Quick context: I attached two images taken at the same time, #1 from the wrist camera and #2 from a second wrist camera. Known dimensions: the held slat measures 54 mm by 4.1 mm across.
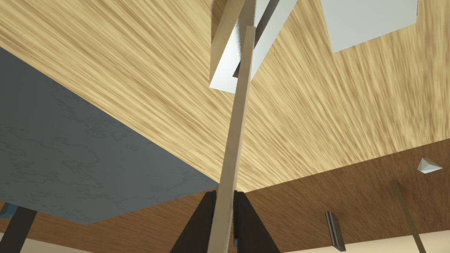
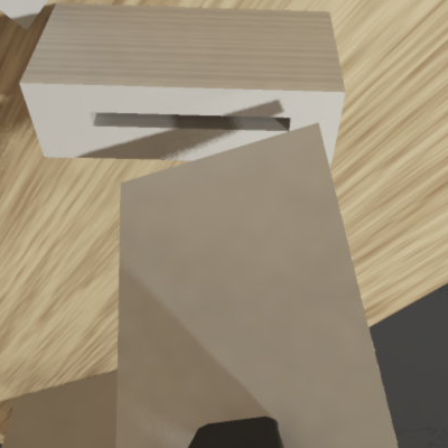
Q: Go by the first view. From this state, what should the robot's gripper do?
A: Tilt the held slat's tail end 9° right and 2° toward the camera, pivoting on its tip. Roll it 19° clockwise, as seen from its tail end. Move the held slat 4.4 mm right and 6.5 mm toward the camera. Then guide it straight in.

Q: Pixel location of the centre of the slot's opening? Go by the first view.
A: [253, 42]

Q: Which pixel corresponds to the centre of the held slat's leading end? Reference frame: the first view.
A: [247, 69]

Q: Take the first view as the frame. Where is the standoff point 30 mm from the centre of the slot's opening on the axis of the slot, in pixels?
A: [257, 80]

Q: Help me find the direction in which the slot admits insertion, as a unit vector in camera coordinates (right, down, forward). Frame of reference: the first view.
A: [0.00, -0.80, 0.61]

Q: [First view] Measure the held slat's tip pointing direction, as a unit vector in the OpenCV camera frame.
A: [0.15, -0.82, 0.55]

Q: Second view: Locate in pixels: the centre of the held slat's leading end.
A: [218, 158]

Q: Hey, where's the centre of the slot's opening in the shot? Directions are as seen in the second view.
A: [191, 121]

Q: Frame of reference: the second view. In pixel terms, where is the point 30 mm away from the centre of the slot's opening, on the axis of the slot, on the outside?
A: [183, 197]

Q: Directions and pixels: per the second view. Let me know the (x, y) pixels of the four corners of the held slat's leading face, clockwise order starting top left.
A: [120, 182], [318, 121], [321, 133], [127, 191]

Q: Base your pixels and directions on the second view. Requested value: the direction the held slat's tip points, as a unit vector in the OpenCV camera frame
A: [-0.10, -0.86, 0.50]

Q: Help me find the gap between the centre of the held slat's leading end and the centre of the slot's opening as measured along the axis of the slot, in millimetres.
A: 14.2 mm

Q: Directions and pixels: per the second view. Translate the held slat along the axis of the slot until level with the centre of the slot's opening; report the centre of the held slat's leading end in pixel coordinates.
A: [219, 125]

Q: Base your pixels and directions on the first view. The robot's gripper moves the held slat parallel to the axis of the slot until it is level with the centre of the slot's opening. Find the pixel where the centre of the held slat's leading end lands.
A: [246, 53]

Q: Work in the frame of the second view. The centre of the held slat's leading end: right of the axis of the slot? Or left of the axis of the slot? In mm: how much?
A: right, 7.9 mm

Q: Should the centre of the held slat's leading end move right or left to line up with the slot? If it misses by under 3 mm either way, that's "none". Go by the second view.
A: left
